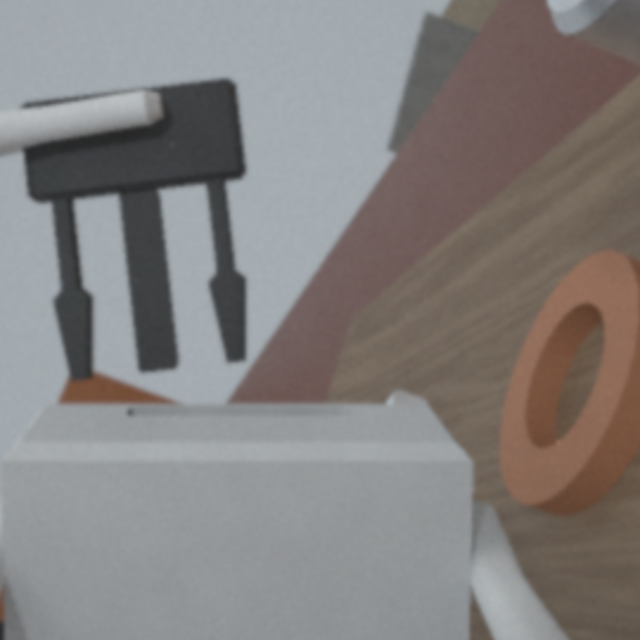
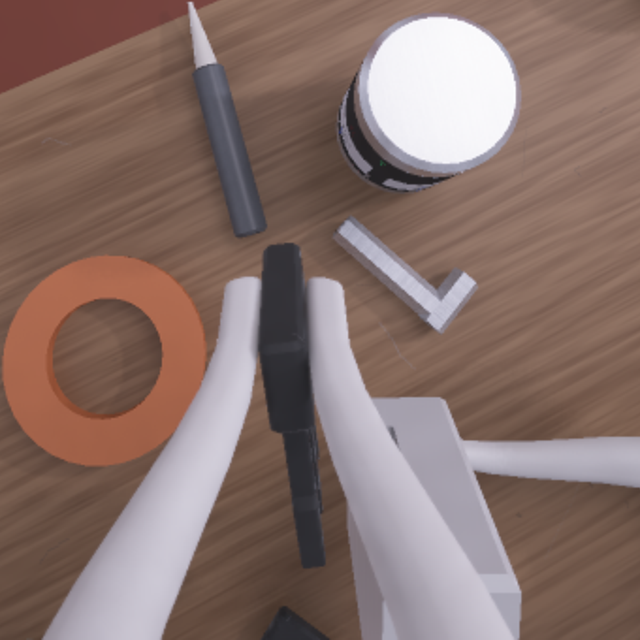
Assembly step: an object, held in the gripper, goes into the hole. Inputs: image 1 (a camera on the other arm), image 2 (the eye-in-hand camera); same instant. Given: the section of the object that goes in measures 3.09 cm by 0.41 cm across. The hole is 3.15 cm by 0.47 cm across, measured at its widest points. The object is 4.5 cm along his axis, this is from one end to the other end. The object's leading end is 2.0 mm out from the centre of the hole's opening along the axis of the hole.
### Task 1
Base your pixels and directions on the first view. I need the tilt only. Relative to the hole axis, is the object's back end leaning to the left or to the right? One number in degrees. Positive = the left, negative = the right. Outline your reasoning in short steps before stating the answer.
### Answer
Leading end at [159, 370]
30 mm back along its center line: [138, 183]
If it were straight, that would be at [158, 180]
The difference has a component of 21.1 px to the left
At about 6.35 px/mm, that's 21.1 / 6.35 = 3.3 mm
Its back end leans asin(3.3 / 30) = 6° that way, so its leading end points to the right
Final answer: 6

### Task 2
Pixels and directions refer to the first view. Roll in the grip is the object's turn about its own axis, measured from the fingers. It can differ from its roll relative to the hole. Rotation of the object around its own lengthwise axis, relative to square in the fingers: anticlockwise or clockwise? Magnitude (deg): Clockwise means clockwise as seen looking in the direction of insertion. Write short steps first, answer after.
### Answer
Across its leading end, its midline runs from [72, 380] to [246, 360]
Square in the fingers, that would run from [72, 380] to [246, 360]
So it's rolled about 0°
Final answer: 0°

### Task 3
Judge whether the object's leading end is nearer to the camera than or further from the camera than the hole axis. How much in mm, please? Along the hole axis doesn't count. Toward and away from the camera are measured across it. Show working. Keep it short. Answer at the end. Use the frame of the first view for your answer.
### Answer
The first view: leading end at [159, 370], hole at [238, 411]
The second view: leading end at [311, 503], hole at [393, 470]
Let g be the gap along the axis, d the offset away from the first view's camera, and s the offset to the right in the first view
s ≈ -11.8 mm
In the first view it looks 6.4 mm out along the axis: 0.97 g + 0.26 d + 0.01 s = 6.4
In the second view it looks -14.8 mm across the axis (right is positive): -0.98 d - 0.21 s = -14.8
Solving: g = 2.0 mm, d = 17.6 mm
Final answer: Further, 17.6 mm

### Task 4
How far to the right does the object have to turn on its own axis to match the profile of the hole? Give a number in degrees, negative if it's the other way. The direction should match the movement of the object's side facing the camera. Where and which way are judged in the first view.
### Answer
1

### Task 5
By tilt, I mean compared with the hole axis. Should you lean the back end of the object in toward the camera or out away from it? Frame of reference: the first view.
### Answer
toward

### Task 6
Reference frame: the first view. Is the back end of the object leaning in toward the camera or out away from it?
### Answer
away
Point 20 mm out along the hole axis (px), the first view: [238, 271]
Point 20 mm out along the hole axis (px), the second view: [396, 377]
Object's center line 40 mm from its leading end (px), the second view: [284, 311]
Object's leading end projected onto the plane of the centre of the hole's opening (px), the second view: [311, 513]
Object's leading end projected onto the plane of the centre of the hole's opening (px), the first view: [159, 383]

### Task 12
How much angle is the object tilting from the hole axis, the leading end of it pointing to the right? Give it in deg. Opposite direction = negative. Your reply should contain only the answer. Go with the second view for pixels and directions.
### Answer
7

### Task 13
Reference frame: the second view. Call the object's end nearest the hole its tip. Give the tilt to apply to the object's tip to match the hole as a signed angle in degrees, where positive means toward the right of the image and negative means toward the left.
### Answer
-7°
